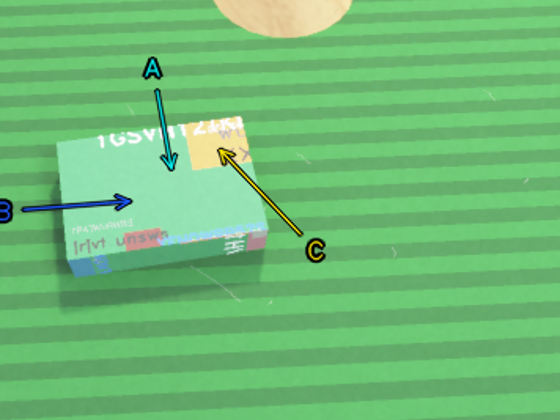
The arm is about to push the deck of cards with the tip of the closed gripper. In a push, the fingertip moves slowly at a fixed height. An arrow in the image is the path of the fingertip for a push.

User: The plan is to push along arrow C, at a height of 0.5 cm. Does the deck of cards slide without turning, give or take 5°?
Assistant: No.
